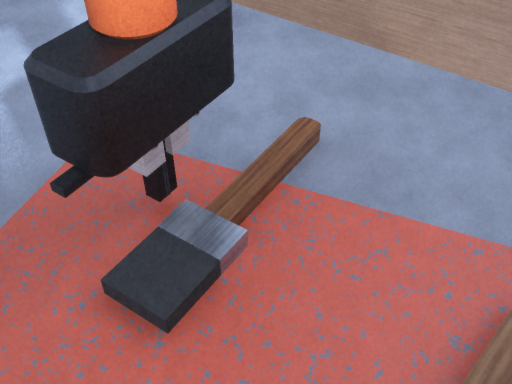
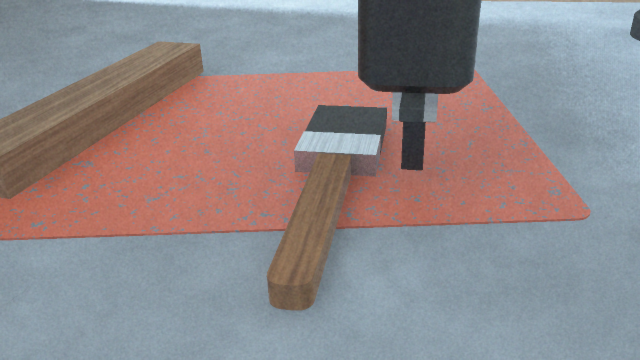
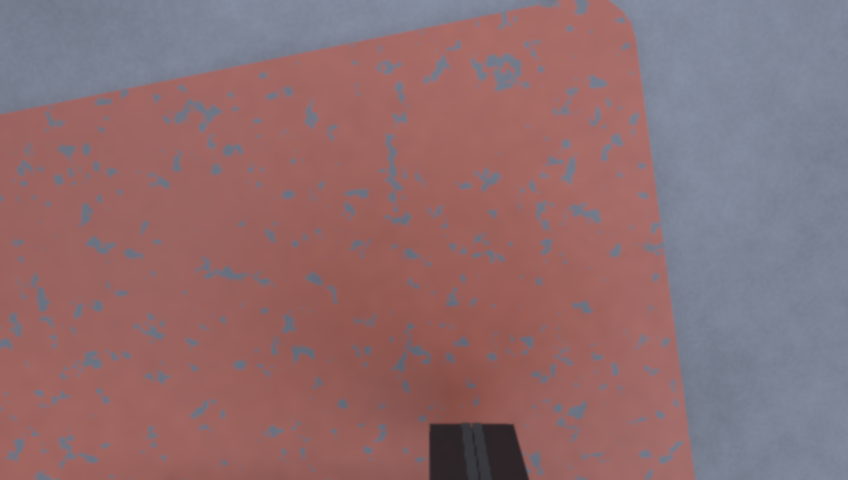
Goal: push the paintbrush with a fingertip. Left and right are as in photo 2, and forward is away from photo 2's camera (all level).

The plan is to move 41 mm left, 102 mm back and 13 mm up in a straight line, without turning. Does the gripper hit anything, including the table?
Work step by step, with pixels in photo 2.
Path of the gripper's tip: (412, 163) to (341, 261)
Height above the table: 9 mm to 22 mm
Nothing is in the way.
Answer: No
